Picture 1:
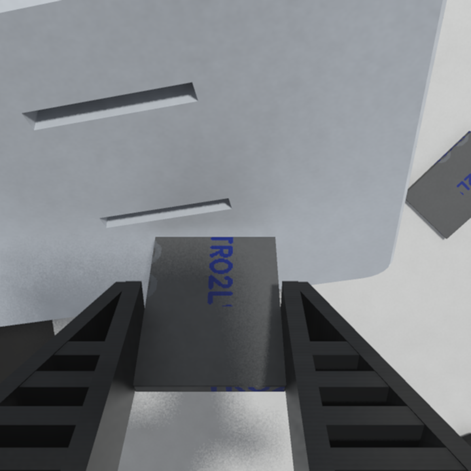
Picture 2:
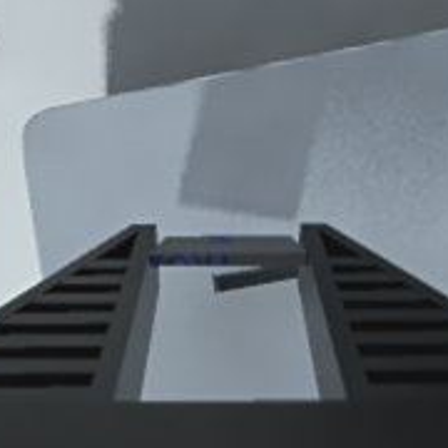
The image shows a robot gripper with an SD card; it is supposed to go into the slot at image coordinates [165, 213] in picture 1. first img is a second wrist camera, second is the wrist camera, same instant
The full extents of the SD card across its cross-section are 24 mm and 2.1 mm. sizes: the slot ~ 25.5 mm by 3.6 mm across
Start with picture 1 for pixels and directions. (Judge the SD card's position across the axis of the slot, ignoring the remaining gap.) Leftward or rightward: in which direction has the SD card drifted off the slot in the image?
Rightward

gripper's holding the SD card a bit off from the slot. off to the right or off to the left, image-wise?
to the right

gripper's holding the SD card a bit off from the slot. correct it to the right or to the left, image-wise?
to the left

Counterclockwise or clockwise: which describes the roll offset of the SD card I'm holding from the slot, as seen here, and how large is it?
Clockwise, 10°.

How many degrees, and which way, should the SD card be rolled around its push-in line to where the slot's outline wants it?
10° counterclockwise.

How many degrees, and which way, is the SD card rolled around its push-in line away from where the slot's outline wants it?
10° clockwise.

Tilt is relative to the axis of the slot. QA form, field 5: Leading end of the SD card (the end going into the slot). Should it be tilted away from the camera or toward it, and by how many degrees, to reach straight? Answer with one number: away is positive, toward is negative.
-11°

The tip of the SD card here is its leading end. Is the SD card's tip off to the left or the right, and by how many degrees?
The right, 4°

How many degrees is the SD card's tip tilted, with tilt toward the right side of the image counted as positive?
4°

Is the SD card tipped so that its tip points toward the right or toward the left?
Its tip points toward the right.

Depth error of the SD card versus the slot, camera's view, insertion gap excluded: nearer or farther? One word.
farther

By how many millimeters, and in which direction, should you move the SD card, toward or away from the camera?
5 mm toward the camera

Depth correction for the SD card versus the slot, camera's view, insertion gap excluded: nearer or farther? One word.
nearer
